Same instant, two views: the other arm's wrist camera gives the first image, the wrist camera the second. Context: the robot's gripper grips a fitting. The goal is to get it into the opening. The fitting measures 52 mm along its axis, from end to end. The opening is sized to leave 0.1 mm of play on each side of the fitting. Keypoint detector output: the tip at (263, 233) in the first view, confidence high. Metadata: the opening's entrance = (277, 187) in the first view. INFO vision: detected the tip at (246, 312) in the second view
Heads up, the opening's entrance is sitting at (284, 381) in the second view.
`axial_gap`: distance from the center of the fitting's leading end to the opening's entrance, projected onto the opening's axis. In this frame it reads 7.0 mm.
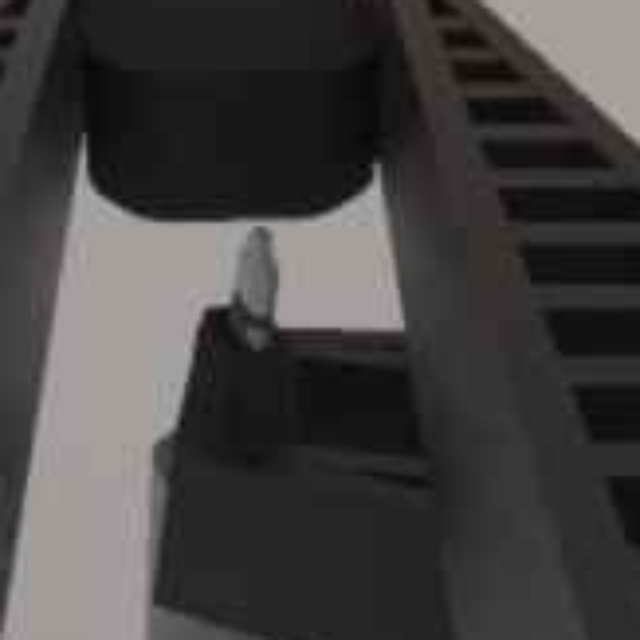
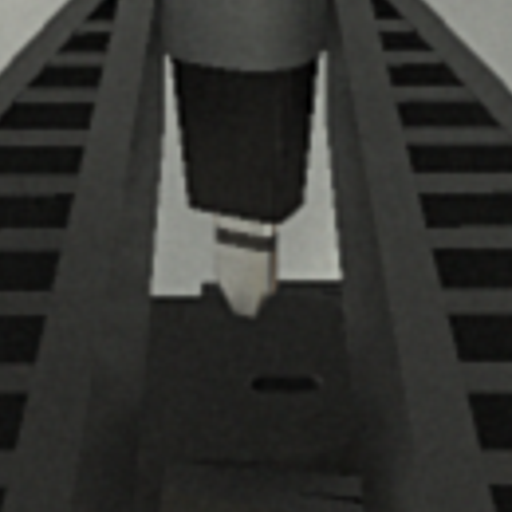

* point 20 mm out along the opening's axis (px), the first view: (273, 366)
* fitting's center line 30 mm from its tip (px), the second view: (244, 9)
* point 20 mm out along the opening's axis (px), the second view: (267, 195)
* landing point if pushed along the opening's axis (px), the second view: (252, 375)
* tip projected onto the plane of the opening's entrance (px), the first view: (264, 169)

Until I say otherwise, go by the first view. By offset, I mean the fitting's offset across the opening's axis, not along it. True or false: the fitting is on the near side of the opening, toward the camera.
False

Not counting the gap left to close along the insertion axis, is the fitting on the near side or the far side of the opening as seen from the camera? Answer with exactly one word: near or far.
far

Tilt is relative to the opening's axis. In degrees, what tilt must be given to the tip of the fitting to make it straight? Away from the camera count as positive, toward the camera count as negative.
-4°

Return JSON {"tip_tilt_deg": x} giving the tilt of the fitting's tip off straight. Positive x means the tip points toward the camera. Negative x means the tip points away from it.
{"tip_tilt_deg": -4}

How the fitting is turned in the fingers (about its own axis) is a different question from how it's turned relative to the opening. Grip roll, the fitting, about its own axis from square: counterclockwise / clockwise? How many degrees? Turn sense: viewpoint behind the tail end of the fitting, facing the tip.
clockwise, 27°

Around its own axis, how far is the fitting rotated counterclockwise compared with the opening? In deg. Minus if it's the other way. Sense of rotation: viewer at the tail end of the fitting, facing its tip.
-19

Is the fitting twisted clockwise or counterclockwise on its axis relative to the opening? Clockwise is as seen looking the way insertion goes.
clockwise

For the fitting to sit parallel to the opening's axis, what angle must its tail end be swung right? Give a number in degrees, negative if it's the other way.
7

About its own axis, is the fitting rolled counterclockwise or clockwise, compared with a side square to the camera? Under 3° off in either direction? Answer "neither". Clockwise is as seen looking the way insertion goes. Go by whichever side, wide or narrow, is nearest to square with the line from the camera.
clockwise

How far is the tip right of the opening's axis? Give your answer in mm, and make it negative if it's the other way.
-1

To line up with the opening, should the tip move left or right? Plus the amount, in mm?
right, 1 mm
